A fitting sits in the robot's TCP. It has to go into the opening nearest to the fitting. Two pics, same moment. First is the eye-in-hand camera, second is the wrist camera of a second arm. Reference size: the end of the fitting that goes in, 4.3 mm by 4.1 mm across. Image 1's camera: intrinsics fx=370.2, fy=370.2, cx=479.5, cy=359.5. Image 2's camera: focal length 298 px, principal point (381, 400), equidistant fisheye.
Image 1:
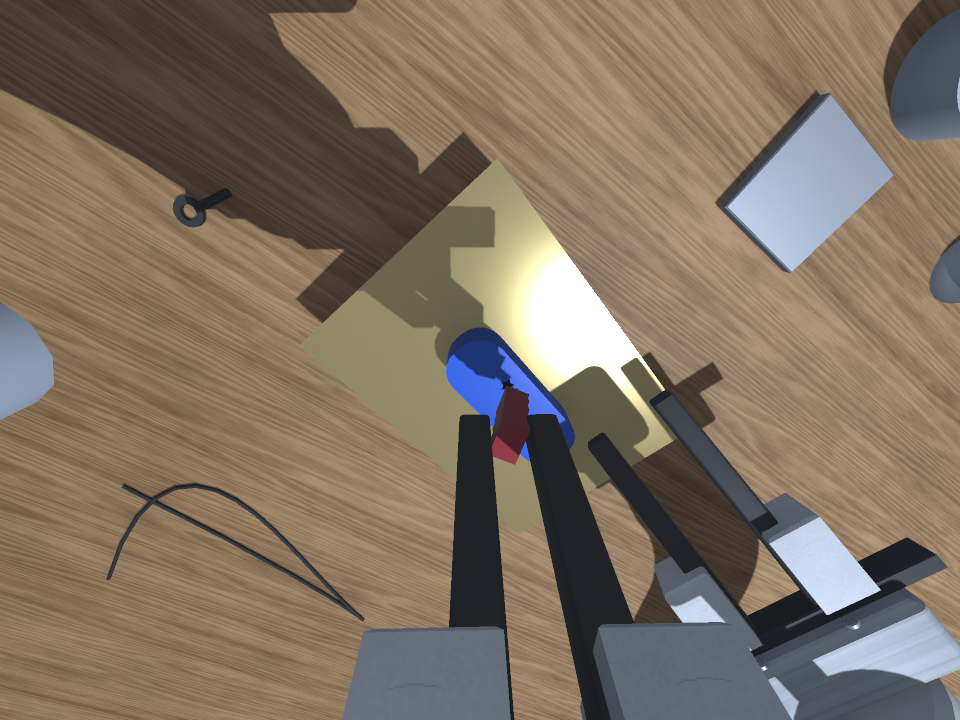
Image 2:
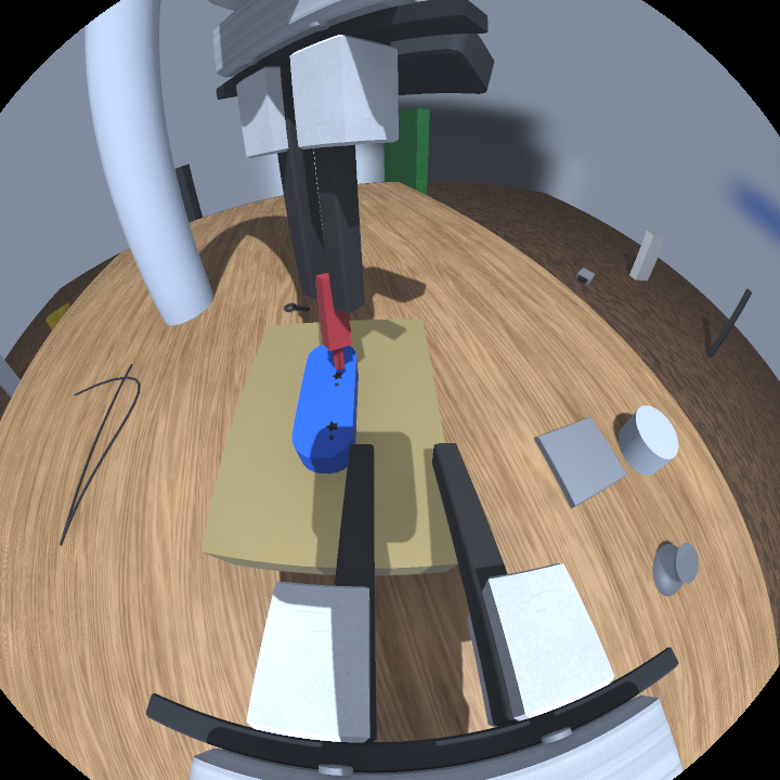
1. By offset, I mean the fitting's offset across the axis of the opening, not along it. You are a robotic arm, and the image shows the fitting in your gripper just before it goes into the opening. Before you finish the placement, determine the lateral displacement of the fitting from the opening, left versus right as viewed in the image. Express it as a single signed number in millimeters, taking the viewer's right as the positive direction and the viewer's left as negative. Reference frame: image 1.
+2 mm
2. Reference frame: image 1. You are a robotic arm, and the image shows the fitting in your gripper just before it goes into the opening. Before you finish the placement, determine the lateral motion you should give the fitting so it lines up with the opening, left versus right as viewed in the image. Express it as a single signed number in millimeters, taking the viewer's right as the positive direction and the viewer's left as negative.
-2 mm
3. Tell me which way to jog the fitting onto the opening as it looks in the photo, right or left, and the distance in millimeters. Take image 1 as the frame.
Left, 2 millimeters
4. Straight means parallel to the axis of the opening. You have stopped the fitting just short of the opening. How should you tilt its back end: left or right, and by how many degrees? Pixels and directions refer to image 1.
Right, 6°
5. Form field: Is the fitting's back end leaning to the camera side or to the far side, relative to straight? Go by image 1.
The back end leans 11° to the camera side.
